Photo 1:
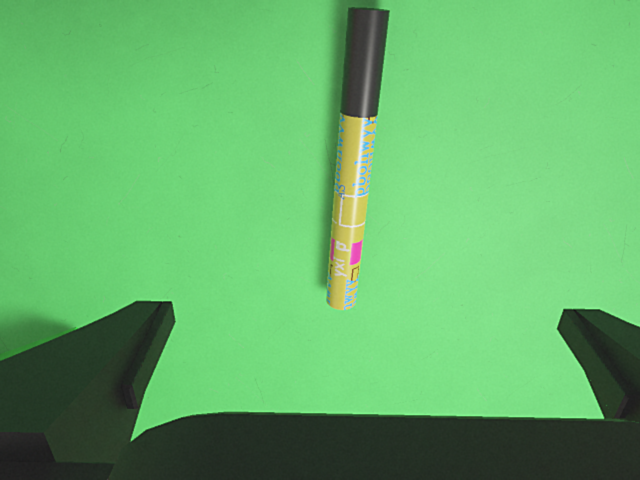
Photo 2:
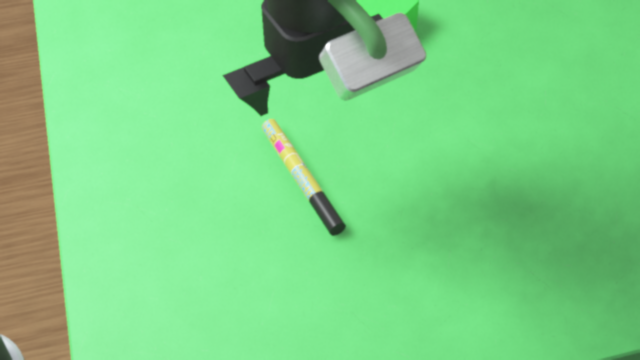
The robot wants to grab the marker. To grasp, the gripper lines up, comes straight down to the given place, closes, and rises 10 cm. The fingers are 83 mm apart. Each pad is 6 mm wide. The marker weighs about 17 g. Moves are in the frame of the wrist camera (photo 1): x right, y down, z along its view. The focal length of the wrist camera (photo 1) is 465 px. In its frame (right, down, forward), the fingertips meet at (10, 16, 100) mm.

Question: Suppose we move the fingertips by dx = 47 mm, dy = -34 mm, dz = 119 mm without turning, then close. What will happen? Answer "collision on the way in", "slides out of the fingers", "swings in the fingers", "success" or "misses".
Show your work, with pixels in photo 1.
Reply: Open fingertips: (353, 199) and (529, 202)
Their height above the table: 8 mm
Way in: a finger hits the marker at (350, 211).
Answer: collision on the way in

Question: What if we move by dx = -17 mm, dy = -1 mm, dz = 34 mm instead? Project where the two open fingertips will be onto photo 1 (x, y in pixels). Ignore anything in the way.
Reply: (151, 290) and (438, 296)

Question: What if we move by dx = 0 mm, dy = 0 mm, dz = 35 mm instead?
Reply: (212, 292) and (496, 297)
